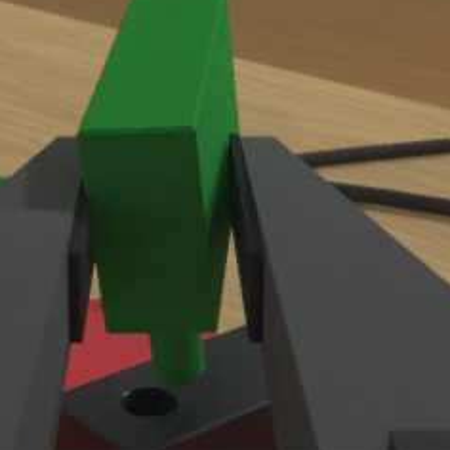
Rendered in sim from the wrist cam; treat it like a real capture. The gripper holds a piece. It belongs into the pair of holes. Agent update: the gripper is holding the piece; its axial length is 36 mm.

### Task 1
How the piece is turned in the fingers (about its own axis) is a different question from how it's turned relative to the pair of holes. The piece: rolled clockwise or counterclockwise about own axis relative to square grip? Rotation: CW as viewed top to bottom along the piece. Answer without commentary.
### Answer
clockwise
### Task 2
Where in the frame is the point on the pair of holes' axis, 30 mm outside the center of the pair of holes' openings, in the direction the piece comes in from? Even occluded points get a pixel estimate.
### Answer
(228, 135)
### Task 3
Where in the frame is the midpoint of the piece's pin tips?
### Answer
(190, 309)
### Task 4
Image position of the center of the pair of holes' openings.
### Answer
(225, 371)
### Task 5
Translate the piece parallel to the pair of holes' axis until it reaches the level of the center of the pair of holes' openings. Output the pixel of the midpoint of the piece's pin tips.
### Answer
(190, 350)
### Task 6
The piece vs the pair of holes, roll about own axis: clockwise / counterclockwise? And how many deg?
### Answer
counterclockwise, 43.6°
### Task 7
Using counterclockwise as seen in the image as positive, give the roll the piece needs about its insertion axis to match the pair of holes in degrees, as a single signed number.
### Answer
-43.6
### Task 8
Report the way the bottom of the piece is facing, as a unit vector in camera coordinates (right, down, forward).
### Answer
[0.10, 0.91, 0.39]
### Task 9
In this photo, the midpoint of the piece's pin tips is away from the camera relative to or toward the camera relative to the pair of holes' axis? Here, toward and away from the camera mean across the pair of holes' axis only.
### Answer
away
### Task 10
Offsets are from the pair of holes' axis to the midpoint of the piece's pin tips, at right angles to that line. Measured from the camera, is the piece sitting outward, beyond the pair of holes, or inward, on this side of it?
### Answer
Outward
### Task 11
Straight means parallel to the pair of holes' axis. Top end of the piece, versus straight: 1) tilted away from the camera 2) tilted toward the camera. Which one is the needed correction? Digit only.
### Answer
1
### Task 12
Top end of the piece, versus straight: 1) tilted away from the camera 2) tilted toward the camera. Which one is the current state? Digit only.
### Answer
2
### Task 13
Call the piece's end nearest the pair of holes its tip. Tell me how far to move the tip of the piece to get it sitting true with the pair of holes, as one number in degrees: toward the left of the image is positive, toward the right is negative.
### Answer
5.5°
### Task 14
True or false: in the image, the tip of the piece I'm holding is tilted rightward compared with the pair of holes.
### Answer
True
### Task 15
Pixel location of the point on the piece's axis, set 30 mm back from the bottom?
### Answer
(165, 97)
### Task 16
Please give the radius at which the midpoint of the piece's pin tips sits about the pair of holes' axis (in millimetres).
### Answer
7.0 mm
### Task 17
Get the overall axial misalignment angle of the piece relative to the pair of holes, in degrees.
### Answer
13.1°
